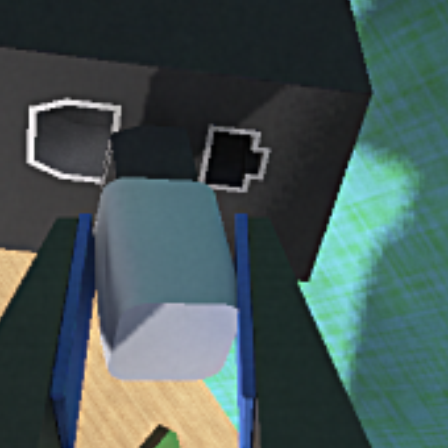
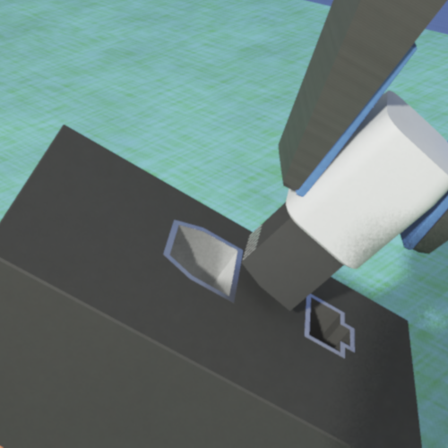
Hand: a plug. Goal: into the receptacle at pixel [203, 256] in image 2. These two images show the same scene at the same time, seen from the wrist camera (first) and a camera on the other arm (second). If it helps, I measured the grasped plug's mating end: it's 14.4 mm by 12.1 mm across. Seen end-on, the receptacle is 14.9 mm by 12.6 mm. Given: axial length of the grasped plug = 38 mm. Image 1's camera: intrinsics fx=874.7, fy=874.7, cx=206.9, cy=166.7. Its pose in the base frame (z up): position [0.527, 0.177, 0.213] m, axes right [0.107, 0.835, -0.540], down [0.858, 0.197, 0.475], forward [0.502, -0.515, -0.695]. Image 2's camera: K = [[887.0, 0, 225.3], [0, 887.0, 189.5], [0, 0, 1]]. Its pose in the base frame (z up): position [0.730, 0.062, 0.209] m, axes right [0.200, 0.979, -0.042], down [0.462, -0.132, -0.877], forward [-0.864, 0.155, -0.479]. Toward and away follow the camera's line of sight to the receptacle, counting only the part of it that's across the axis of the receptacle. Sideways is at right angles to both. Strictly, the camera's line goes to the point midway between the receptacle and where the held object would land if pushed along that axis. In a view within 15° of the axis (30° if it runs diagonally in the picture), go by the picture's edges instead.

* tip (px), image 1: [141, 158]
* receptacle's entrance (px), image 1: [72, 141]
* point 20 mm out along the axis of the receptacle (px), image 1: [57, 223]
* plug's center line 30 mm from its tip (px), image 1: [165, 296]
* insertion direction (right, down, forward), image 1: [0.00, -0.64, 0.77]
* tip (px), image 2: [268, 269]
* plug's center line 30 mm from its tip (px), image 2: [386, 165]
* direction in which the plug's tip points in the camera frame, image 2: [-0.65, 0.63, 0.43]
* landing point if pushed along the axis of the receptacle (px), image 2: [258, 283]
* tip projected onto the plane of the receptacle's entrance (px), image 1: [142, 144]
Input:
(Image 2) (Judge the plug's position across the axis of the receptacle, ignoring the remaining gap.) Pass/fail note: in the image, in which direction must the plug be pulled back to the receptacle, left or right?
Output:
Left
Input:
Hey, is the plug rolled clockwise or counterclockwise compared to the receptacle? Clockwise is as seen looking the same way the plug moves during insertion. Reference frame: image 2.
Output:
clockwise
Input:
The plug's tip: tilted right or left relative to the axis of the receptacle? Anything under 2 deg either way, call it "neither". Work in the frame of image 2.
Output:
left
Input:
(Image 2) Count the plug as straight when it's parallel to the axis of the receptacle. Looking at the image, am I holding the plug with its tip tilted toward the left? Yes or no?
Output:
Yes
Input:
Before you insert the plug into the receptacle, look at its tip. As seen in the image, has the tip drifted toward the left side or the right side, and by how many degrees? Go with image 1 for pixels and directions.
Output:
The left side, 10 degrees
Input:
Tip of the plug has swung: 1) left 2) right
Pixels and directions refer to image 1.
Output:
1
